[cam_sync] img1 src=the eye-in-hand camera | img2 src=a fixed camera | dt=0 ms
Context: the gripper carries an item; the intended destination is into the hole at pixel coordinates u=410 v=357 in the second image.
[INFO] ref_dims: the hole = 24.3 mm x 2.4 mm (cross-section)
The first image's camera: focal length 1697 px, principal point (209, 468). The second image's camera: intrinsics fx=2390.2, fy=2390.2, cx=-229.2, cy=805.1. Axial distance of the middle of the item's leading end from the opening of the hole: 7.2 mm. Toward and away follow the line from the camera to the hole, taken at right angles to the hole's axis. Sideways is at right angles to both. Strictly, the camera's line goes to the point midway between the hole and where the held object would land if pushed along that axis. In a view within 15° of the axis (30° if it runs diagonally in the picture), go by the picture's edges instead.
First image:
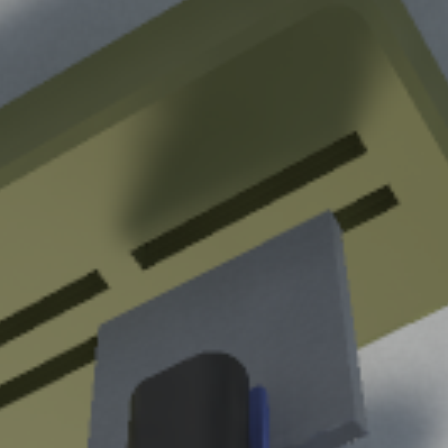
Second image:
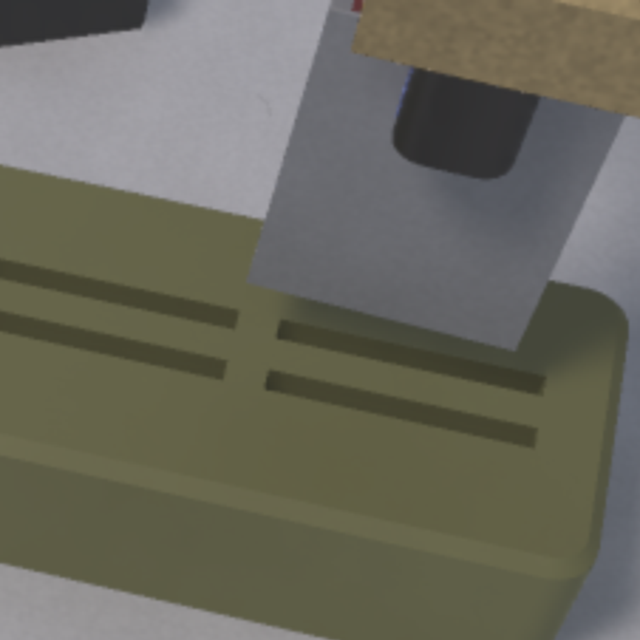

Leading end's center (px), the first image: (217, 276)
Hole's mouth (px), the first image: (246, 202)
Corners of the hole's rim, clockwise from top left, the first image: (129, 251), (355, 130), (368, 151), (143, 271)
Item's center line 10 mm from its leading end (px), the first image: (218, 335)
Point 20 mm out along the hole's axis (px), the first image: (243, 316)
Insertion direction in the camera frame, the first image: [0.03, -0.60, 0.80]
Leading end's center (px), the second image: (381, 309)
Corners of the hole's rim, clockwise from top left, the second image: (280, 318), (546, 376), (543, 396), (275, 338)
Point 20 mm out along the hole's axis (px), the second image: (467, 200)
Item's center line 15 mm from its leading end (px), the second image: (426, 190)
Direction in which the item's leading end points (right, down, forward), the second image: [-0.03, 0.47, 0.88]
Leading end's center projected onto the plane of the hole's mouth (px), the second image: (363, 362)
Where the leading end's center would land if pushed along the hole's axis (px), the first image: (219, 237)
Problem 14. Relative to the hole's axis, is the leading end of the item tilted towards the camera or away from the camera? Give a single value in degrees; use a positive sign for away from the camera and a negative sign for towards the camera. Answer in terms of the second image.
+1
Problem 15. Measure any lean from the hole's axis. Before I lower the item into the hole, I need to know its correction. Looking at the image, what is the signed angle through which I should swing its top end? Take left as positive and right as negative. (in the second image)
2°
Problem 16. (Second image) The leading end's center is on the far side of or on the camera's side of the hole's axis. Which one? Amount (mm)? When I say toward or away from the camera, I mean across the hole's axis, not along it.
Camera's side, 2.2 mm
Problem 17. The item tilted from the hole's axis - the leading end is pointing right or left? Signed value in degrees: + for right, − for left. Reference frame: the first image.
-2
